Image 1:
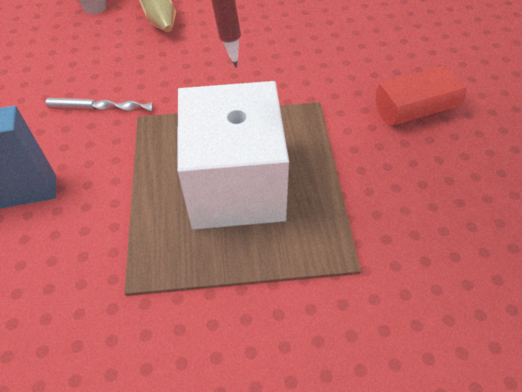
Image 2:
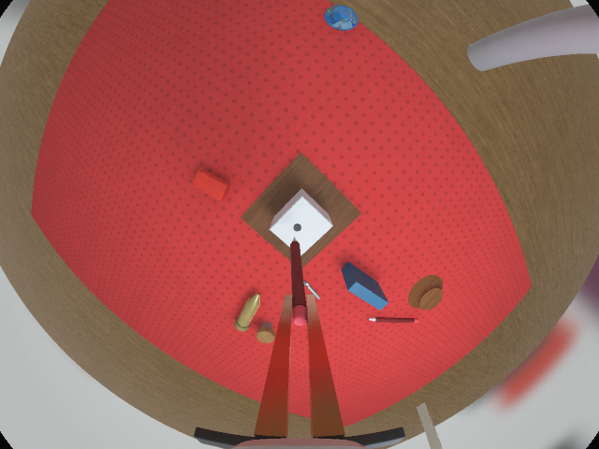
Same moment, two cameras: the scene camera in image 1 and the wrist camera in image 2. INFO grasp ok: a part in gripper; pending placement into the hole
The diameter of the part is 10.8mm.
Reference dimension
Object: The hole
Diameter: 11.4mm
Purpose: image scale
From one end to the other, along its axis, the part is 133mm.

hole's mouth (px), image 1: (236, 117)
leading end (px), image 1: (236, 67)
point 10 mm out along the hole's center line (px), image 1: (235, 104)
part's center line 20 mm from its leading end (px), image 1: (229, 34)
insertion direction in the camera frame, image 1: [0.01, 0.58, 0.81]
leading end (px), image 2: (294, 237)
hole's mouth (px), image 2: (297, 227)
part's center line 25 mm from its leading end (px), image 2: (295, 247)
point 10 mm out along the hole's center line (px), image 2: (297, 230)
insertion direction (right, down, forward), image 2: [0.00, -0.33, 0.95]
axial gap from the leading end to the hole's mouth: 33.2 mm
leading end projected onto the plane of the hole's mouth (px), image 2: (294, 228)
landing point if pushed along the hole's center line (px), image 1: (239, 113)

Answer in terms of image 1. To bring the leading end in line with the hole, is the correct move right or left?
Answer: left

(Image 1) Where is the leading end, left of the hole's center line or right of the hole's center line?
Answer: right

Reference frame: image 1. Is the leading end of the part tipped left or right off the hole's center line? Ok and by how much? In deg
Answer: 6° right

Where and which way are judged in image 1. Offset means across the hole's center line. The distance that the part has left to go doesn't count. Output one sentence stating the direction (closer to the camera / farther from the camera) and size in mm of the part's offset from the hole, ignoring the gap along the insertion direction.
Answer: The part is 2.9 mm farther from the camera.

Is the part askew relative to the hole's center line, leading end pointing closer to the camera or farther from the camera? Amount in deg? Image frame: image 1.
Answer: 1° closer
